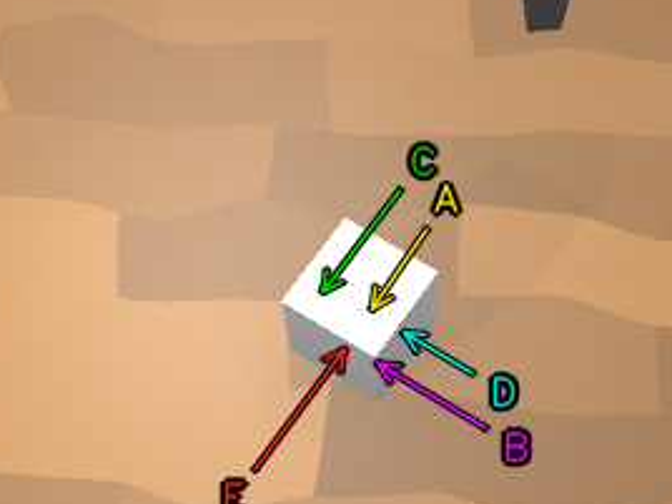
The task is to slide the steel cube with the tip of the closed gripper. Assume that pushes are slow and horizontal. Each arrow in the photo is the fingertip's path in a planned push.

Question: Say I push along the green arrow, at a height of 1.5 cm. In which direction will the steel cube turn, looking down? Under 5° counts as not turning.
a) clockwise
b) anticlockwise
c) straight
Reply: b
